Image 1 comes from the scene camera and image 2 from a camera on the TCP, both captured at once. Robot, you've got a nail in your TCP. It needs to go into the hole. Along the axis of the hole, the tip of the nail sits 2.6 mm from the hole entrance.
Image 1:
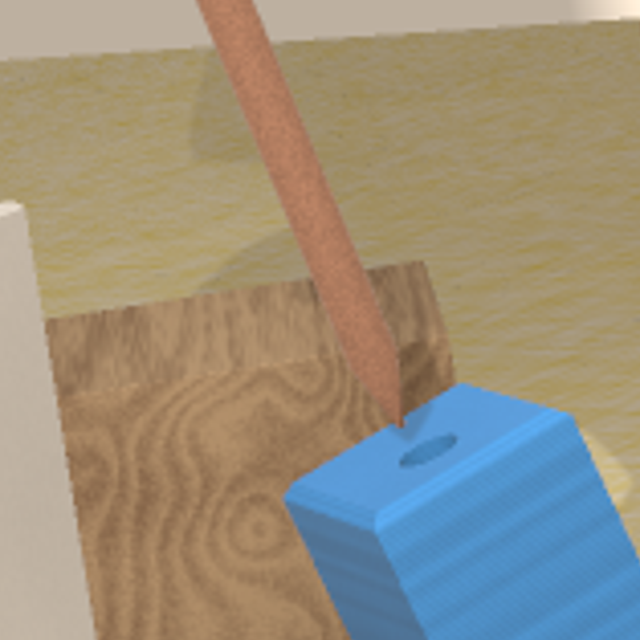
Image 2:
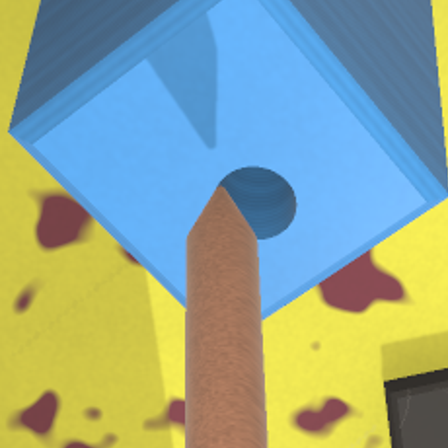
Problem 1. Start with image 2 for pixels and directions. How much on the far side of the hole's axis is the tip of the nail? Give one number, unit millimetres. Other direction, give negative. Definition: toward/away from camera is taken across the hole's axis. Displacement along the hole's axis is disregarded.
-2
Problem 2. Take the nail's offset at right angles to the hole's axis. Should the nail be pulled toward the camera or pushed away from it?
pushed
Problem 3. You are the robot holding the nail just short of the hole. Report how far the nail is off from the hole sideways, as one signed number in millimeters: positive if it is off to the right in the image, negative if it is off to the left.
-3 mm
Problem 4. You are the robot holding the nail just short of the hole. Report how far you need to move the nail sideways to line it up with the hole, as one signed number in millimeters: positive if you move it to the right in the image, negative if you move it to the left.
+3 mm
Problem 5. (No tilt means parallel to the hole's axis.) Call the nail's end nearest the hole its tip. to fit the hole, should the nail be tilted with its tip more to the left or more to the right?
right
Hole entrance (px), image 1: (428, 451)
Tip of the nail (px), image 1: (401, 426)
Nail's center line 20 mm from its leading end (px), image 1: (328, 251)
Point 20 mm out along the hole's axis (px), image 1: (346, 279)
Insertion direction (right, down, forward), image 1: [0.40, 0.87, 0.27]
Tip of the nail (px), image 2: (220, 190)
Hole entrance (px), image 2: (255, 203)
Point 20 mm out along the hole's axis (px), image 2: (247, 352)
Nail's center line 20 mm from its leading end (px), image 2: (224, 341)
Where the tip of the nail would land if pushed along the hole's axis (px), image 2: (222, 173)
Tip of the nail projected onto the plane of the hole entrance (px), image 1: (411, 448)
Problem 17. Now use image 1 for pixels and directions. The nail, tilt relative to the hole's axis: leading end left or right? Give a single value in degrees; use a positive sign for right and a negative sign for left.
-2.9
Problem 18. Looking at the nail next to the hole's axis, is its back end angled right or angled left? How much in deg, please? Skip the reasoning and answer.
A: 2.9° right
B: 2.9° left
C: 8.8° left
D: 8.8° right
A
